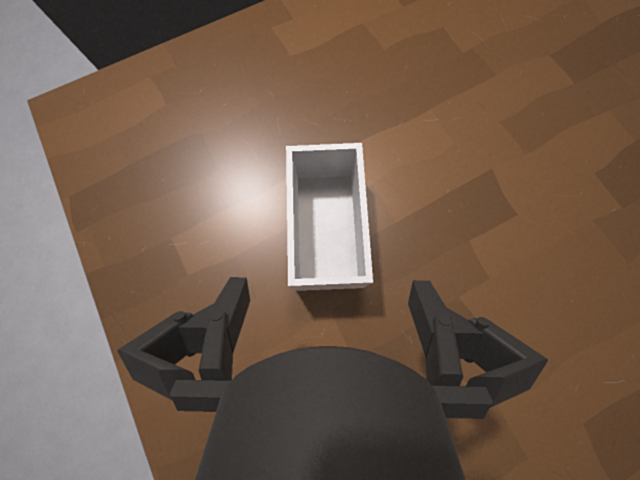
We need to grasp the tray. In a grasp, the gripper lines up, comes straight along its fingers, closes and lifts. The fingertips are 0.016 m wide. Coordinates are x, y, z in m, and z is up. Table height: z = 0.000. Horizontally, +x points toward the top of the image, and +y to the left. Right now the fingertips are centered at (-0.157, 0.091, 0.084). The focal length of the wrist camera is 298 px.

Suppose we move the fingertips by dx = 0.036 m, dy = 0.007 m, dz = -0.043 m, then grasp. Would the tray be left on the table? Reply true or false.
false

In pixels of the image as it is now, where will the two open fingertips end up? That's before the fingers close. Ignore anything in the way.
(257, 239) and (377, 240)

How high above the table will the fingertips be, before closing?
0.041 m

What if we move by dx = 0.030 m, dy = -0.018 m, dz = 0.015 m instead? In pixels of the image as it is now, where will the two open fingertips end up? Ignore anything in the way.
(282, 223) and (453, 226)

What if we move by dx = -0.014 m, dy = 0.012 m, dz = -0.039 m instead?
(243, 316) and (373, 319)

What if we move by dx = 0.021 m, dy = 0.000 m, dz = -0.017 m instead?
(258, 254) and (399, 256)

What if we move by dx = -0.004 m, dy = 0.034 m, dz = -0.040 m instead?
(211, 300) and (338, 302)
